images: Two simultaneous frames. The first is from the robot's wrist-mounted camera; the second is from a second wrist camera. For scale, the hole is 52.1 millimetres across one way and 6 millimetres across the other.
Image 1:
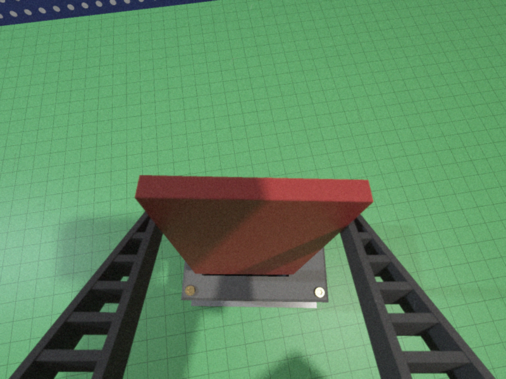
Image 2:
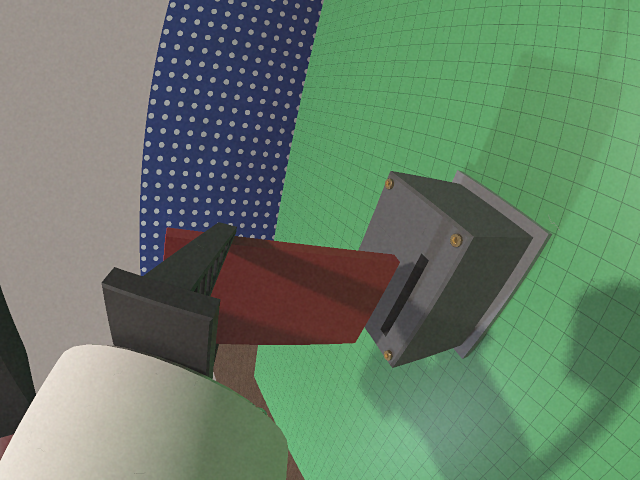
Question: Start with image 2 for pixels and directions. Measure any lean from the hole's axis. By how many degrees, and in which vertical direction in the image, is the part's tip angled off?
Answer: 7.0° down

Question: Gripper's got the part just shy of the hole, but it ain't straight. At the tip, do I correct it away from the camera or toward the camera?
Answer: Away

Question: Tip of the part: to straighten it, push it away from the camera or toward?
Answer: Away
